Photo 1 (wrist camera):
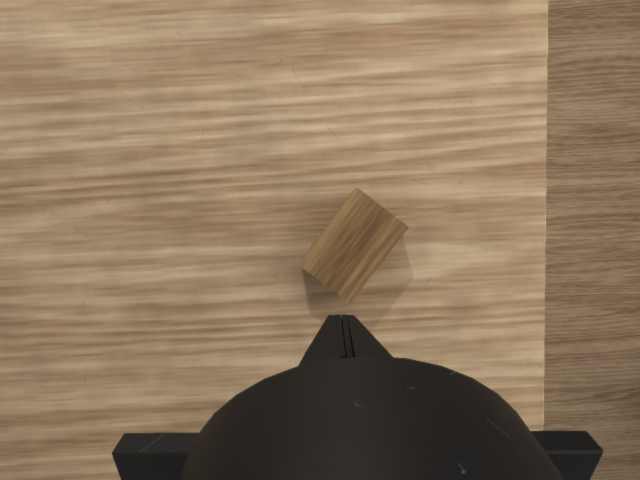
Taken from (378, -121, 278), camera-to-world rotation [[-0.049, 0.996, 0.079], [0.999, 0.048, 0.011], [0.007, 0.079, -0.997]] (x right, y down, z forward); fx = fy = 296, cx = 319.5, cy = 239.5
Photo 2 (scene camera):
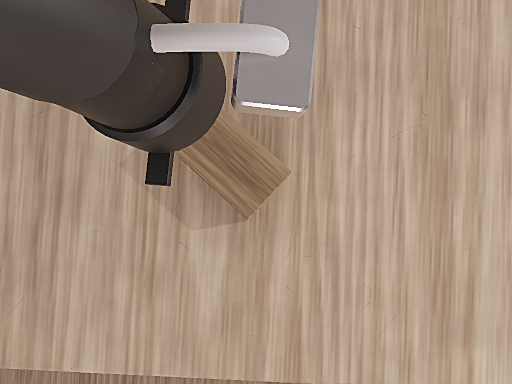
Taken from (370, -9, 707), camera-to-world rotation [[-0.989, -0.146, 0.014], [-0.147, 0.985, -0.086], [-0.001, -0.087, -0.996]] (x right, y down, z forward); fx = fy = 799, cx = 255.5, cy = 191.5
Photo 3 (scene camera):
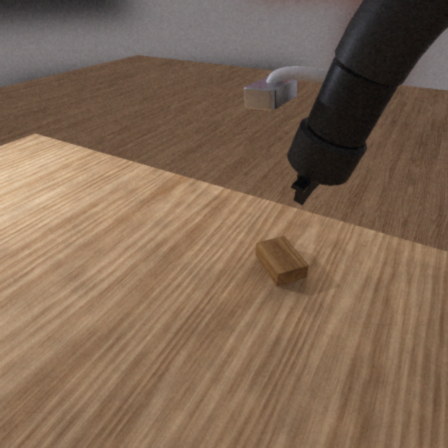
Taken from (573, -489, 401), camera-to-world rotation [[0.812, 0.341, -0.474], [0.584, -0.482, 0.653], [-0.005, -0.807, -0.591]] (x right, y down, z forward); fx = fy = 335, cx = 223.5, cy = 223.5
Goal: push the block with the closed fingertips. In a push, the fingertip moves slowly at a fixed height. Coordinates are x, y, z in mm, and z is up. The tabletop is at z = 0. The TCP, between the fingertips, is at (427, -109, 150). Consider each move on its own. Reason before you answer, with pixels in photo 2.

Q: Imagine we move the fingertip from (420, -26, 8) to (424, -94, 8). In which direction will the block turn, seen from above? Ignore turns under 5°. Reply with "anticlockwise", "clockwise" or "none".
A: Center of mass: (234, 164)
Path: (203, 234) to (210, 157)
Looking along the push, its line passes 22 mm left of the center of mass.
Pushing on the left turns it clockwise.
Answer: clockwise

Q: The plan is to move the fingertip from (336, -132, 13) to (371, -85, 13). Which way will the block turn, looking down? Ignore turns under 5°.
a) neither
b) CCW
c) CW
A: Center of mass: (234, 164)
Path: (316, 128) to (268, 175)
Looking along the push, its line passes 27 mm left of the center of mass.
Pushing on the left turns it clockwise.
Answer: c

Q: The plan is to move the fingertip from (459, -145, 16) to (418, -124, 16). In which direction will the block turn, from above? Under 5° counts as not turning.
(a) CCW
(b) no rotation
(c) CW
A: Center of mass: (234, 164)
Path: (179, 92) to (222, 123)
Looking along the push, its line passes 23 mm left of the center of mass.
Pushing on the left turns it clockwise.
Answer: c

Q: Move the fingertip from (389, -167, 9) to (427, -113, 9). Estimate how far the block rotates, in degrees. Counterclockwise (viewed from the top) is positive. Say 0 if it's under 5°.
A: Center of mass: (234, 164)
Path: (262, 81) to (210, 134)
Looking along the push, its line passes 34 mm right of the center of mass.
Pushing on the right turns it counterclockwise.
Answer: 36

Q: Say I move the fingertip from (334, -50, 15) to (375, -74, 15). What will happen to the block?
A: Center of mass: (234, 164)
Path: (304, 220) to (262, 187)
The line of the push goes through the center of mass.
That leaves almost no lever to turn it.
Answer: It slides along with almost no turn.

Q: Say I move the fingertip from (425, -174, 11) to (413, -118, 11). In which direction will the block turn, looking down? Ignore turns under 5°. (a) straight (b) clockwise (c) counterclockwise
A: Center of mass: (234, 164)
Path: (222, 67) to (226, 132)
Looking along the push, its line passes 5 mm right of the center of mass.
Pushing on the right turns it counterclockwise.
Answer: c
